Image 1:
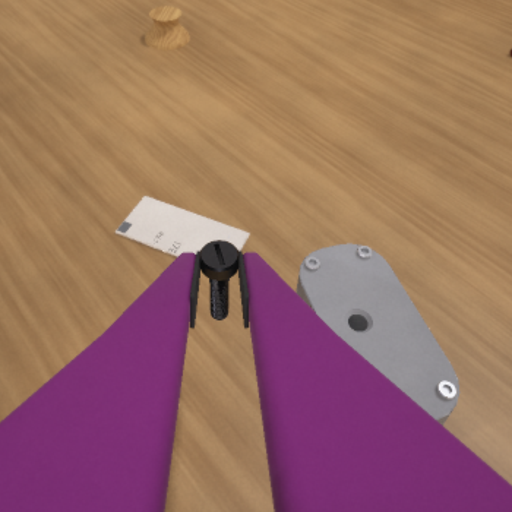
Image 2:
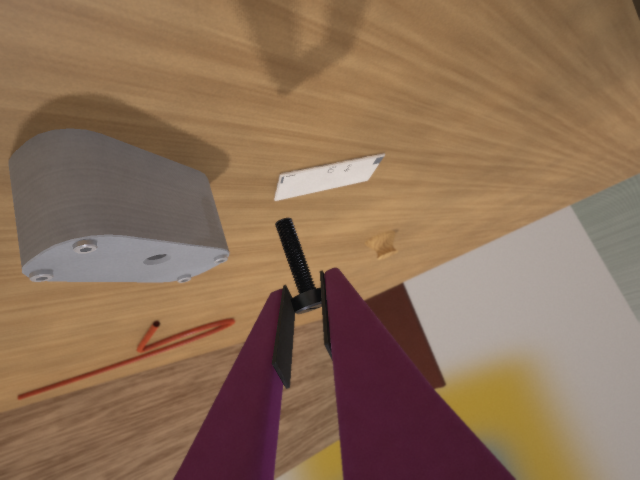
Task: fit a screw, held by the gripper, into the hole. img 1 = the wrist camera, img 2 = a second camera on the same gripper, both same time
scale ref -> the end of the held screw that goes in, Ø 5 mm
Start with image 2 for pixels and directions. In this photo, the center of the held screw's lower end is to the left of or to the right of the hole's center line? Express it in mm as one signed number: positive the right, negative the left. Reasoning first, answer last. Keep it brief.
Tip at [283, 221], hole at [157, 259]
Gap along the axis ≈ 3.9 mm
Pushed straight in, it lands at [278, 208]
Its miss has a component of 130.7 px to the right
Scale that way ≈ 3.73 px/mm
Offset = 130.7 / 3.73 = 35.0 mm
=> 35.0

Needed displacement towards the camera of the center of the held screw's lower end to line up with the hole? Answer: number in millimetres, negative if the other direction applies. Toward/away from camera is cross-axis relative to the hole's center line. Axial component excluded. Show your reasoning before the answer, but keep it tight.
Image 2: tip at [283, 221], hole at [157, 259]
Image 1: tip at [219, 312], hole at [358, 320]
Let g be the gap along the axis, d the offset away from image 2's camera, and s the offset to the right in image 2
s ≈ 35.0 mm
In image 2 it looks -2.9 mm out along the axis: 0.94 g + 0.33 d - 0.05 s = -2.9
In image 1 it looks -10.8 mm out along the axis: 0.57 g + 0.82 d - 0.04 s = -10.8
Solving: g = 3.7 mm, d = -14.0 mm
=> -14.0
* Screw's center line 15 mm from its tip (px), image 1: [219, 278]
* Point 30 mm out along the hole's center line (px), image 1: [380, 249]
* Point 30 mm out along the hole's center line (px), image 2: [182, 365]
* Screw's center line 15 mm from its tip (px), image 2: [301, 273]
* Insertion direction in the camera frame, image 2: [-0.33, -0.90, 0.27]
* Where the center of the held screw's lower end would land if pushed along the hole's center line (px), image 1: [219, 320]

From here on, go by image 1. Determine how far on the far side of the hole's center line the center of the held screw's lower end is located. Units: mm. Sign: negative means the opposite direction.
-8.6

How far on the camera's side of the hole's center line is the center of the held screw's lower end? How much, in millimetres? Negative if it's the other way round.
8.6

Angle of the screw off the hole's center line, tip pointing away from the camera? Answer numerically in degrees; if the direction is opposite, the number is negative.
0
